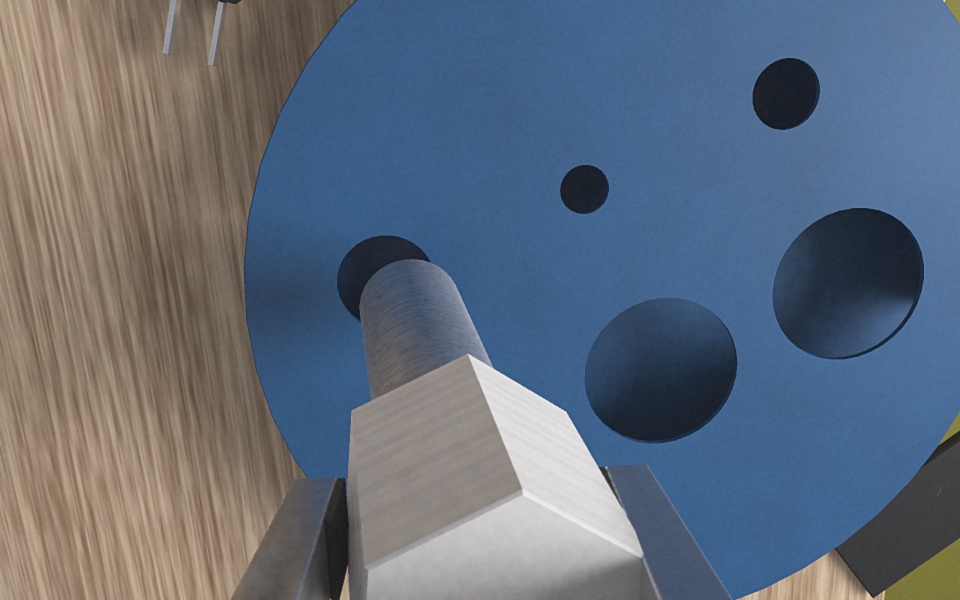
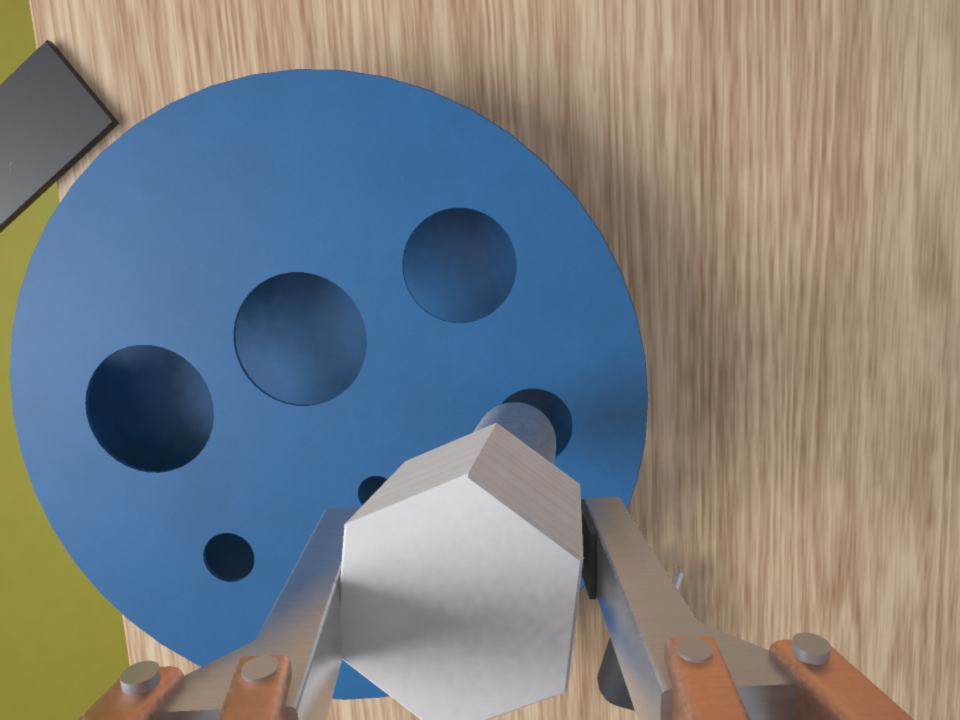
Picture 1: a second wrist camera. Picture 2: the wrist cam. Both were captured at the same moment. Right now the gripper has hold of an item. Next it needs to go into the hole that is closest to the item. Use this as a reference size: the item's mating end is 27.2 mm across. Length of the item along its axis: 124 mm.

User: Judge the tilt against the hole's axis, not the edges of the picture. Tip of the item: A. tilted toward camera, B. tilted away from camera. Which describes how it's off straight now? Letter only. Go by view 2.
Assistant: B

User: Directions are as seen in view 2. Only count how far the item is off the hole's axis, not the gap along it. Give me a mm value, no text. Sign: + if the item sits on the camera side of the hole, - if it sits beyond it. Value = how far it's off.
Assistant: 1.0

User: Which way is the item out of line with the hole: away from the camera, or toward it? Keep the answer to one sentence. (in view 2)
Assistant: It is out of line toward the camera.

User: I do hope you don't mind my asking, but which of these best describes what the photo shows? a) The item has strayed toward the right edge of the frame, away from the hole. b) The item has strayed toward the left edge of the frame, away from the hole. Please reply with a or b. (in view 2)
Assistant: b
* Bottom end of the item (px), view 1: (410, 307)
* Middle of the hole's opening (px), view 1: (386, 283)
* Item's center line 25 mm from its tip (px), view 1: (420, 343)
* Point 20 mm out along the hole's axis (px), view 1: (386, 303)
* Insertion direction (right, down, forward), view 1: [-0.10, -0.29, 0.95]
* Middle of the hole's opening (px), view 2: (533, 427)
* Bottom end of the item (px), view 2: (515, 442)
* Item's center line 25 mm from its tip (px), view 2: (508, 460)
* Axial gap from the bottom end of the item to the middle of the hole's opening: 2.22 cm
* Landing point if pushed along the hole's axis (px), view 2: (515, 425)
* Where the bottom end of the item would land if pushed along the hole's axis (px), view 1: (408, 284)

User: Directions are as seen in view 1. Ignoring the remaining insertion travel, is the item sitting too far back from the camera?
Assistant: Yes.

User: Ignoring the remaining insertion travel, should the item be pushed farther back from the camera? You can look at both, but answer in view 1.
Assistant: No.
